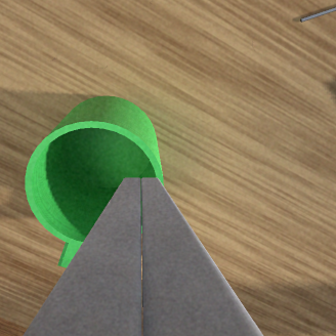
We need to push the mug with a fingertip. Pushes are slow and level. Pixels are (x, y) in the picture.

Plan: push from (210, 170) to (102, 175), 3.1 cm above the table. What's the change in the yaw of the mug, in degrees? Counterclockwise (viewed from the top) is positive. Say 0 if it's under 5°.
-15
